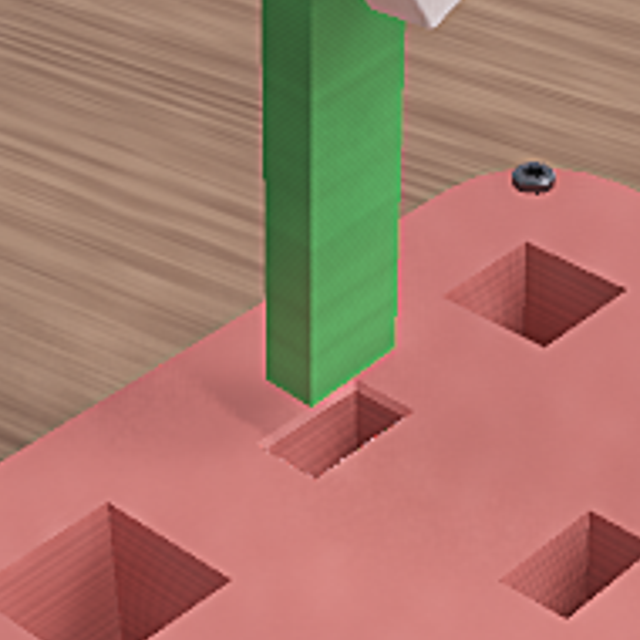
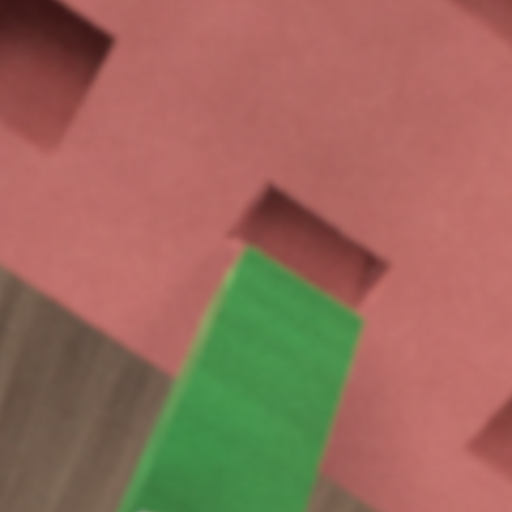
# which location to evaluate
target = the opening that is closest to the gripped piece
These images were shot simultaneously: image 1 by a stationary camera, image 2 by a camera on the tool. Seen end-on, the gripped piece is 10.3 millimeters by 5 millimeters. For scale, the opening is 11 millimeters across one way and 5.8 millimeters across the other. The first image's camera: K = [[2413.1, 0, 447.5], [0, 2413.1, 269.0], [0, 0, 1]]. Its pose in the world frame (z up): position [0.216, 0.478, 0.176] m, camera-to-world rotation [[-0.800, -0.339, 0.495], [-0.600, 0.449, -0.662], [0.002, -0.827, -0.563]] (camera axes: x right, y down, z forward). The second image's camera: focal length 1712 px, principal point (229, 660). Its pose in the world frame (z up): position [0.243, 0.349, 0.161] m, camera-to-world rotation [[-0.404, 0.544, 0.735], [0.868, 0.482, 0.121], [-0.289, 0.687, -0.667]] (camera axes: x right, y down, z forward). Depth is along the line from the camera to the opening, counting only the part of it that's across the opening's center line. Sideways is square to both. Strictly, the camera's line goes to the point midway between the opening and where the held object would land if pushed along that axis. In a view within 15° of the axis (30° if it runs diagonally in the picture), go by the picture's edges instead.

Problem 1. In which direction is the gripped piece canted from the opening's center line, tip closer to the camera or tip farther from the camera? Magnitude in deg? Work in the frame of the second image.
Farther, 4°
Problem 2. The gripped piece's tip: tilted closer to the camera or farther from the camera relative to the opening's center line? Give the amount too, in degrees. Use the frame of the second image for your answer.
Farther, 4°
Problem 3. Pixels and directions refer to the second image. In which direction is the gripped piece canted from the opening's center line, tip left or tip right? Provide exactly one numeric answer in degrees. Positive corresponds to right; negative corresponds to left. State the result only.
-3
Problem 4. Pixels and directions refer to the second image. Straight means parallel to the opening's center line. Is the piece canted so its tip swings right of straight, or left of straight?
Left
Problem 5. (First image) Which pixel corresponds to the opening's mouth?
(335, 427)
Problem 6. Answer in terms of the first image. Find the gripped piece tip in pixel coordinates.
(331, 363)
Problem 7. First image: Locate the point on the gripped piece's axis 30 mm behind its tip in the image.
(334, 60)
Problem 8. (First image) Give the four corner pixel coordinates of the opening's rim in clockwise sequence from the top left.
(265, 443), (355, 384), (404, 411), (315, 472)
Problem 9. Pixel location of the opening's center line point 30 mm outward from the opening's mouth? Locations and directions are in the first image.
(326, 120)
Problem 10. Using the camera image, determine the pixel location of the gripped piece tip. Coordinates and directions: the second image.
(289, 306)
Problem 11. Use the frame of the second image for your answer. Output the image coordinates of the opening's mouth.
(310, 255)
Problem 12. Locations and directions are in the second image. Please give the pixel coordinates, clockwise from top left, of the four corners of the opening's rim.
(268, 187), (389, 270), (349, 320), (232, 240)
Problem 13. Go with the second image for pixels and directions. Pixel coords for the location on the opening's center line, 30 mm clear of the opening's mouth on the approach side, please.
(191, 500)
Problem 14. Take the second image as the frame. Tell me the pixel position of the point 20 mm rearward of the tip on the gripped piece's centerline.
(229, 464)
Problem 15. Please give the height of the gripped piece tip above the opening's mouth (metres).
0.007 m
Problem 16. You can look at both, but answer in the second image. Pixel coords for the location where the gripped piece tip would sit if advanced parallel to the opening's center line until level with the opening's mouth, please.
(313, 257)
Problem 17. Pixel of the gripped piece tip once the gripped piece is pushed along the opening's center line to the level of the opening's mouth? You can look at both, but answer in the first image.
(333, 429)
